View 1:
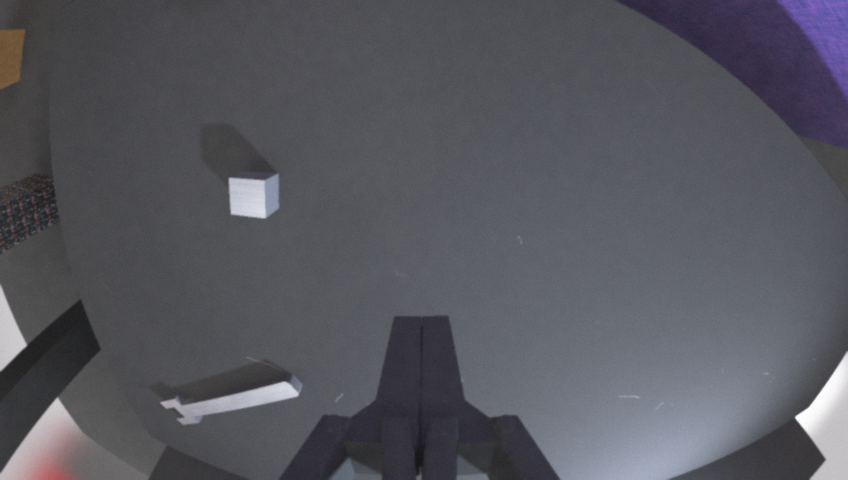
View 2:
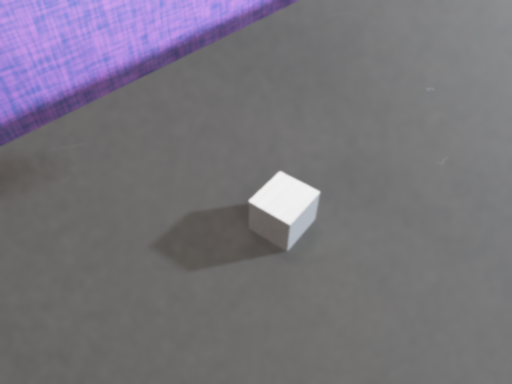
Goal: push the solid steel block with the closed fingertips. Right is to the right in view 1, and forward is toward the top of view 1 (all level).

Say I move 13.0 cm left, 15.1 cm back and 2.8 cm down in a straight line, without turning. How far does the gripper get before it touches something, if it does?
All the way
